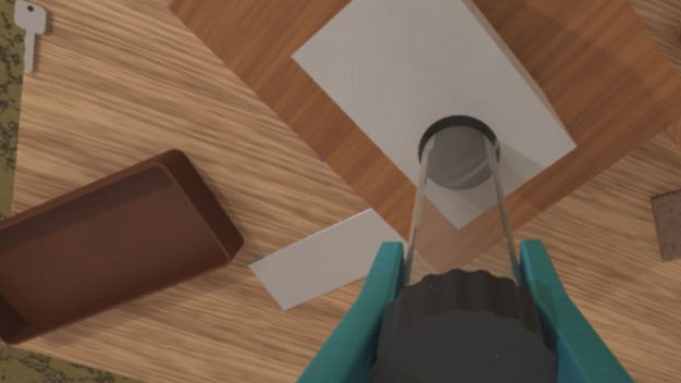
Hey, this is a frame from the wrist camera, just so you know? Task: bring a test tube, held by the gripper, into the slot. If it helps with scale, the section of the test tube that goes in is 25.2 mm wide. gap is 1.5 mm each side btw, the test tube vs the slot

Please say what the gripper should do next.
Move the test tube 1.1 mm to the near side. Then push it straight in.
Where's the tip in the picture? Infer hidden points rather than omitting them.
(458, 159)
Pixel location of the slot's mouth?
(459, 153)
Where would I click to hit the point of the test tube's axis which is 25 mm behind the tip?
(459, 195)
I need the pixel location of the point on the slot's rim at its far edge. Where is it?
(459, 190)
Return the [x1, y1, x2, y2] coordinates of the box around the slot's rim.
[418, 115, 500, 190]
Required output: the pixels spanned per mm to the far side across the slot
2.7
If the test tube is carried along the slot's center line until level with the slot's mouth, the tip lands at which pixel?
(458, 156)
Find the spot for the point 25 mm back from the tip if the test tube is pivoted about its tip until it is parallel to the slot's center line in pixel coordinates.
(459, 195)
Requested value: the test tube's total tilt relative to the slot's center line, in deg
0
